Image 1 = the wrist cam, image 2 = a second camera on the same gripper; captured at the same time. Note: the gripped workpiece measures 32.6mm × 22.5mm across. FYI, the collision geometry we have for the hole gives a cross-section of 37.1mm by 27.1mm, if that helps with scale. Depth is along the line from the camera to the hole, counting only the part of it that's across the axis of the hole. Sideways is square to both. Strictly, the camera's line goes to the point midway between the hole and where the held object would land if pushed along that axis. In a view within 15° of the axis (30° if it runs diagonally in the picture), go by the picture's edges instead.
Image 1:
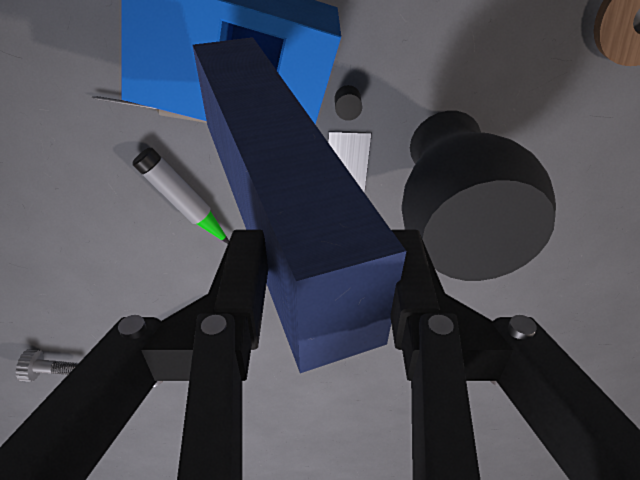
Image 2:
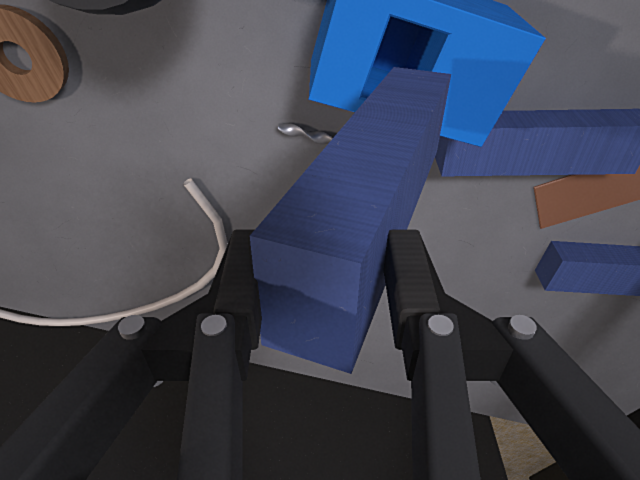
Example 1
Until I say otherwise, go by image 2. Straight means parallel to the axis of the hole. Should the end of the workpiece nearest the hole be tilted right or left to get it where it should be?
left
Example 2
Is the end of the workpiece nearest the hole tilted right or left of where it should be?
right
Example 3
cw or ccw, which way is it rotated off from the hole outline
ccw
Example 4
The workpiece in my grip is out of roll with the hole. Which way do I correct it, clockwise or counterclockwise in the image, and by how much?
Clockwise, by 16°.
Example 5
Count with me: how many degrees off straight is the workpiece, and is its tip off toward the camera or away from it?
13 degrees, away from the camera.
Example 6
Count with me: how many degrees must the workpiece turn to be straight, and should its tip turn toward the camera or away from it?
13 degrees, toward the camera.
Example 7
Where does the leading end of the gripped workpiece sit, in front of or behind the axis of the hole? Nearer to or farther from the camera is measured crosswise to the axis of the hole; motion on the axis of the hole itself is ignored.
Behind
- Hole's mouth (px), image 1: (245, 72)
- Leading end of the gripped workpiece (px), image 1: (228, 83)
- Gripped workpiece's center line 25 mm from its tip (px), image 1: (243, 112)
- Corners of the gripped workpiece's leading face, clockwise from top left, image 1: (192, 44), (252, 37), (260, 116), (207, 125)
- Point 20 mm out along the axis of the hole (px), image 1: (239, 88)
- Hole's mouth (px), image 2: (403, 68)
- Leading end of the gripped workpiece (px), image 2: (416, 110)
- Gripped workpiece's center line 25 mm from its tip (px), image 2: (403, 134)
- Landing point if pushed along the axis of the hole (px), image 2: (405, 81)
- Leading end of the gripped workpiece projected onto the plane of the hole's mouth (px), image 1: (239, 58)
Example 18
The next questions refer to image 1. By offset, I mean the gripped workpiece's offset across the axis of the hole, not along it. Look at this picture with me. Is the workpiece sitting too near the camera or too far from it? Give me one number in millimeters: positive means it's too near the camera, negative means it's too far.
+4.7 mm
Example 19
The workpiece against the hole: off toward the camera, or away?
toward the camera
